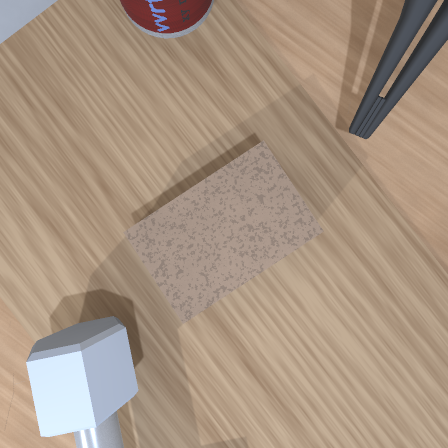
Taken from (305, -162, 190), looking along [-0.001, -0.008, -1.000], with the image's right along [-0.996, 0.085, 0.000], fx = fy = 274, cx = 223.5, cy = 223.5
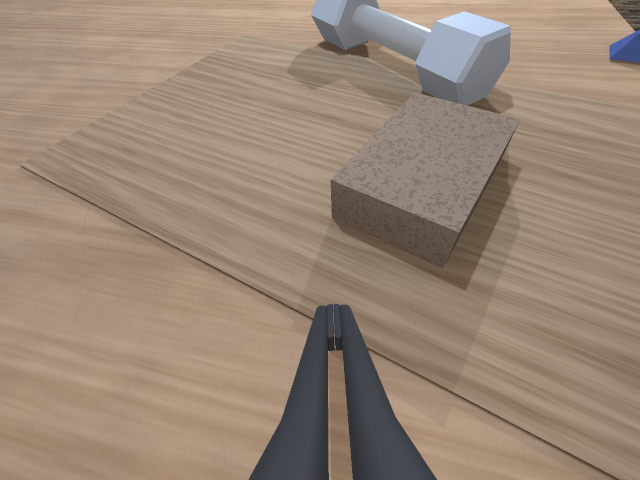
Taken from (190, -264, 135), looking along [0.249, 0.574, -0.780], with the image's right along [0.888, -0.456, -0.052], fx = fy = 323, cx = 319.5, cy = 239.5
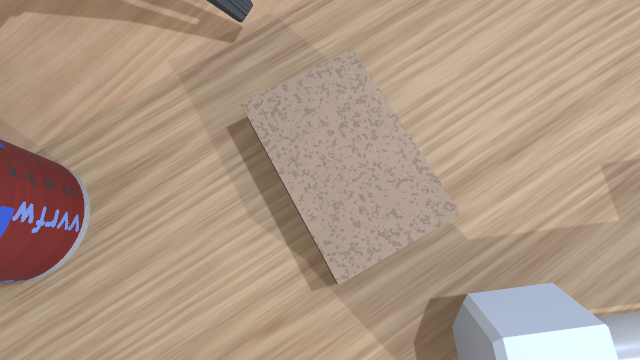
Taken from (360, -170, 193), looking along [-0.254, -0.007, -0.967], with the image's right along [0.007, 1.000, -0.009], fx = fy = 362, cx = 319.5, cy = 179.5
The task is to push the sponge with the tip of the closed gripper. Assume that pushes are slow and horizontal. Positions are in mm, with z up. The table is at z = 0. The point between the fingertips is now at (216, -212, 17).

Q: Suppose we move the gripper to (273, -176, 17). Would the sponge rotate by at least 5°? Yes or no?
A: No

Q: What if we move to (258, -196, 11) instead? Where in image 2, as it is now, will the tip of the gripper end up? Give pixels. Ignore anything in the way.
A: (394, 250)

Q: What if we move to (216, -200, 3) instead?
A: (321, 303)

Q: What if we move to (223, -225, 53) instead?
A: (374, 279)

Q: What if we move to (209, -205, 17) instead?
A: (311, 303)

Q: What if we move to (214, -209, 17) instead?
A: (325, 306)
